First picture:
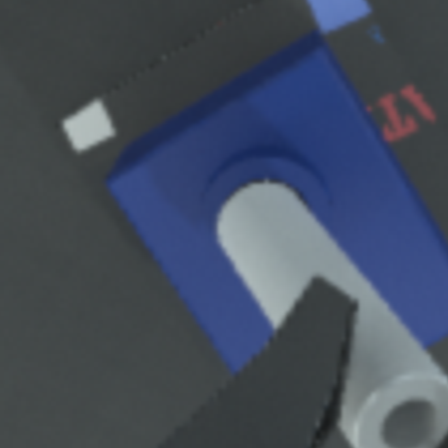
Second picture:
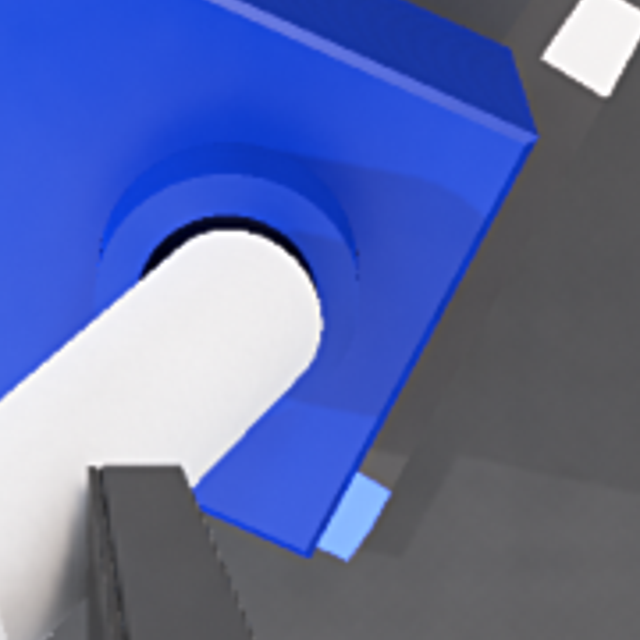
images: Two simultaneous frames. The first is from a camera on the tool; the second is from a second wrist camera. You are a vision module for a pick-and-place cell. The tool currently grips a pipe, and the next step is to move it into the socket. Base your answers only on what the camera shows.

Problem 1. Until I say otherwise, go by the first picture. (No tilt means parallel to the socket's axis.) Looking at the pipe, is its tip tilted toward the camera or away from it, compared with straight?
toward
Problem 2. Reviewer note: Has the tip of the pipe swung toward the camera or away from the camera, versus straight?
The tip has swung 8.5° toward the camera.
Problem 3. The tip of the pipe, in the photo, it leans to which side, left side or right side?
left
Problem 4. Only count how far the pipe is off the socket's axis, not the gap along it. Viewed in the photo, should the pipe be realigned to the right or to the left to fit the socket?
Right
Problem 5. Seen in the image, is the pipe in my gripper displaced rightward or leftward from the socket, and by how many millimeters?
Leftward, 0.7 mm
